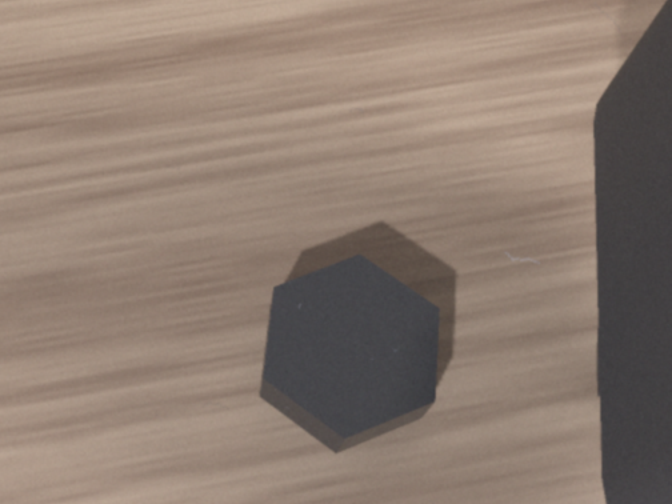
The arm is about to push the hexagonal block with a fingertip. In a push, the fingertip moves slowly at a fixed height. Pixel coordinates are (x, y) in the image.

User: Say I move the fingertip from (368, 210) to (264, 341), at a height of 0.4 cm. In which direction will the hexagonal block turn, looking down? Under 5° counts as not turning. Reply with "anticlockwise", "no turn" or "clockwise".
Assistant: anticlockwise

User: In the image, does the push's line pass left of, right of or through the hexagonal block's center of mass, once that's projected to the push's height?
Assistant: Left of it

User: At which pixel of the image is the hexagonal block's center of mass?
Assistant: (348, 353)

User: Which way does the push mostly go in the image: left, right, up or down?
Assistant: down
